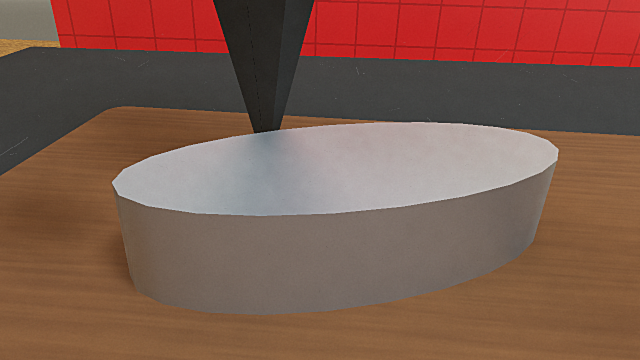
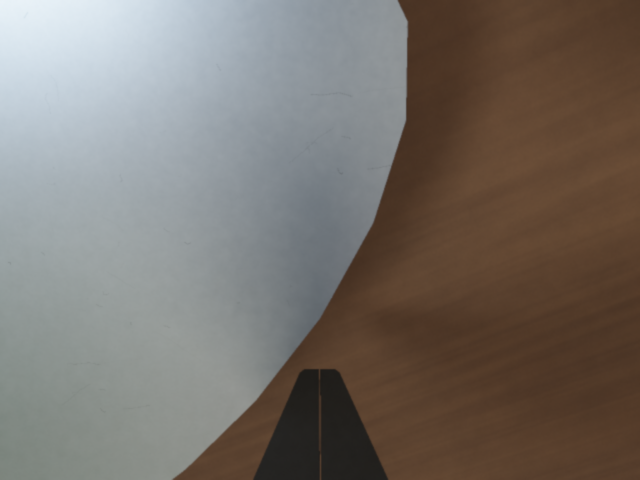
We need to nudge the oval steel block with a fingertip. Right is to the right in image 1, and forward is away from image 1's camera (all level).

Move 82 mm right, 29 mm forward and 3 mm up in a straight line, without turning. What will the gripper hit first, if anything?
Nothing
